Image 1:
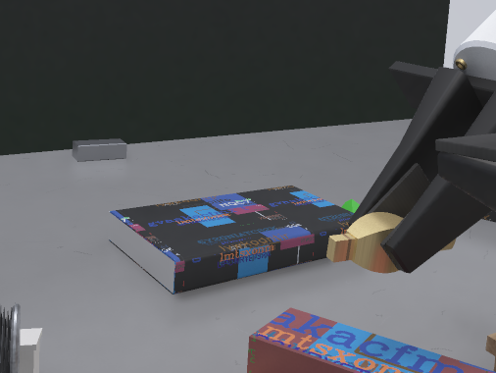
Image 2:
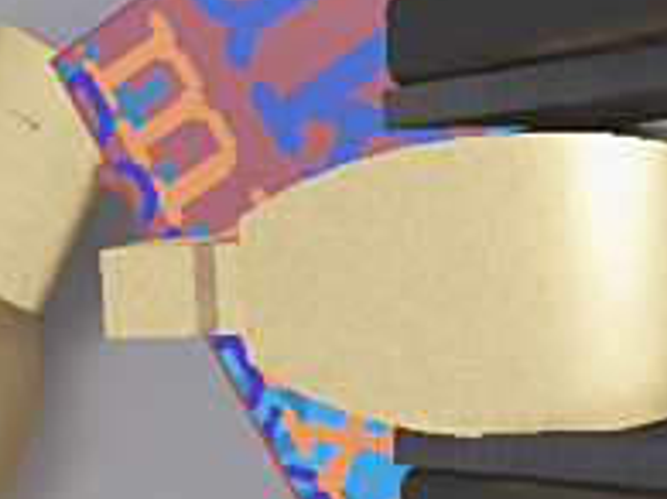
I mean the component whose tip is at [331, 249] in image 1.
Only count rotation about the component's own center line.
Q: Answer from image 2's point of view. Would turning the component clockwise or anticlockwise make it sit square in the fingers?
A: clockwise
